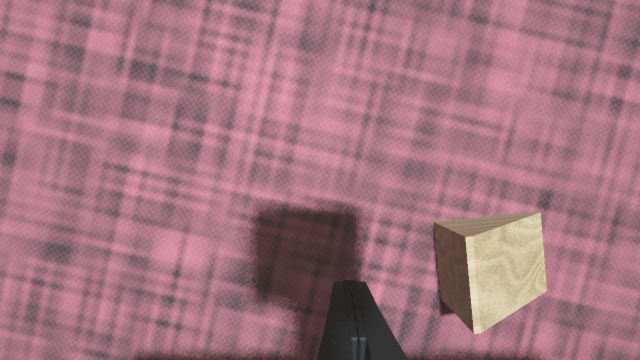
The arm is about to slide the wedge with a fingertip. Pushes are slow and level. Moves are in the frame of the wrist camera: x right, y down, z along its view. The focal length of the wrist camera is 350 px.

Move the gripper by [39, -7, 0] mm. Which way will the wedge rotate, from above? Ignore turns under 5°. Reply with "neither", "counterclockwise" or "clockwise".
neither

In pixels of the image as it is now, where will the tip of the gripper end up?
[468, 269]

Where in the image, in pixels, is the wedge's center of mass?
[487, 263]

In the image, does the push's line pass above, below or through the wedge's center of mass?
Through it
